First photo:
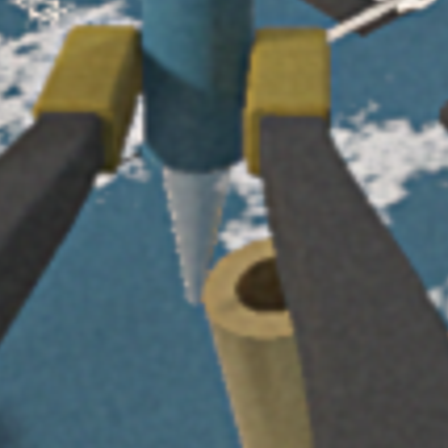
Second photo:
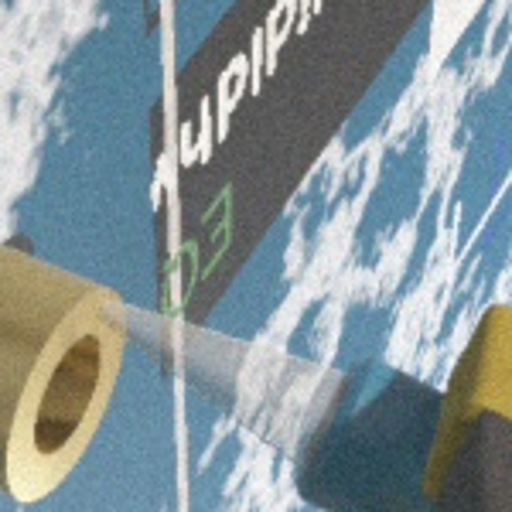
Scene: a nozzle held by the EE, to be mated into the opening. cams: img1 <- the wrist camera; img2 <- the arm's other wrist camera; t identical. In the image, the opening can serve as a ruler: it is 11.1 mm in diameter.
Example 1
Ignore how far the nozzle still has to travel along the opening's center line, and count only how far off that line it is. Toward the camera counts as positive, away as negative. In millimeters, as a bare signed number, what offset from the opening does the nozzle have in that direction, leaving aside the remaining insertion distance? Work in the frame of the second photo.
7.7
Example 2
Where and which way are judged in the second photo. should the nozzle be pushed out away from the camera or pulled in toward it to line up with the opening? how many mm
pushed out away from the camera, 7.7 mm
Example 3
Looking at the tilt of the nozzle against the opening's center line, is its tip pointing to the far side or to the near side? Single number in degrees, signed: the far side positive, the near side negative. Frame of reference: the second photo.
-19
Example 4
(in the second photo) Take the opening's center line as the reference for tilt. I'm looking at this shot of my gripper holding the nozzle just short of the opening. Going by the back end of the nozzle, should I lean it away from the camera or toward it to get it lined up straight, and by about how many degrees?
Toward the camera, 19°
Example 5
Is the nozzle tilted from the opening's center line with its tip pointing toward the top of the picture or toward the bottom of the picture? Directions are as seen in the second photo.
up
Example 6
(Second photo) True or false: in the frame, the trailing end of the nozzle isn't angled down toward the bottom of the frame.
False
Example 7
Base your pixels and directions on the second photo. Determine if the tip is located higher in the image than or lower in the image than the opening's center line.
higher
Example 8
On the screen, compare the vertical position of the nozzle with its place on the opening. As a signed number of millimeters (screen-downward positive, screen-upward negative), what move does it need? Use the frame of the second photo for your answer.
+7.8 mm
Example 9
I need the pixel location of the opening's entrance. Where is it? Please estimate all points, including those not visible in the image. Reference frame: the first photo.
[276, 284]
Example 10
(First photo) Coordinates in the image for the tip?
[195, 301]
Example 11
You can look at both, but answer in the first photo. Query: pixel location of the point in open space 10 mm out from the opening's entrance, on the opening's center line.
[263, 227]
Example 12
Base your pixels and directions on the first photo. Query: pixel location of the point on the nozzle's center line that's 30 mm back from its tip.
[197, 81]
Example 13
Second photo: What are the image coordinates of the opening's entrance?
[68, 395]
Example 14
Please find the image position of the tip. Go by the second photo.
[102, 307]
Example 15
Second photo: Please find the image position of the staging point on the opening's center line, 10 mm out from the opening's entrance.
[173, 439]
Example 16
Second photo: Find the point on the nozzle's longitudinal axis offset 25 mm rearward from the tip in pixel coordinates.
[376, 447]
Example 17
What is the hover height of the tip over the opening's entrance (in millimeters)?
2.6 mm
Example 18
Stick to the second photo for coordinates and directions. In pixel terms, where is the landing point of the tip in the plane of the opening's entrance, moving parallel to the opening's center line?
[73, 295]
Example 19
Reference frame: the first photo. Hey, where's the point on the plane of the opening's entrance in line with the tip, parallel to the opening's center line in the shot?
[199, 315]
